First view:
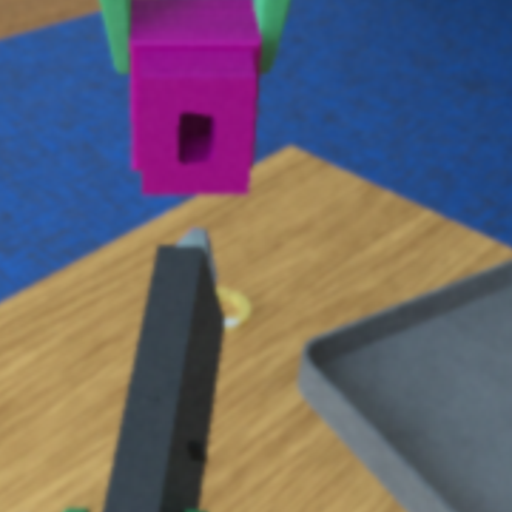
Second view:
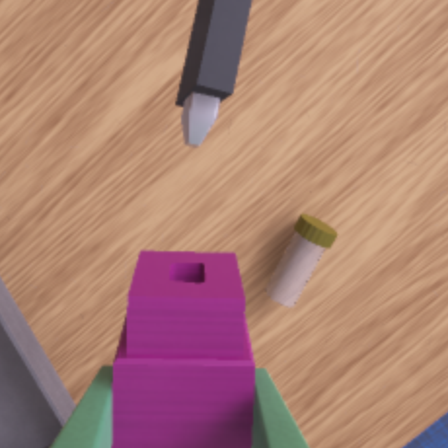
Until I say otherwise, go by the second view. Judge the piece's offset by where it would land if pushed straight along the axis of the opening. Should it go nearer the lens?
Yes

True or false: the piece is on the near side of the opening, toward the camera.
False

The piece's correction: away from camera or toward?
Toward the camera.

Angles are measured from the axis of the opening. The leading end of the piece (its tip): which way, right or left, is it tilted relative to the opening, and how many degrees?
Left, 10°

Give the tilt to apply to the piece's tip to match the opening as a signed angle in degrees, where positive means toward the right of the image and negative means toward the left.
+10°

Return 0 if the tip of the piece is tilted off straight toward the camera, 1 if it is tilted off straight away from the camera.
0

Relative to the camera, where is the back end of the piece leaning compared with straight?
Away from the camera

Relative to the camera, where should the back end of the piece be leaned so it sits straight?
Toward the camera
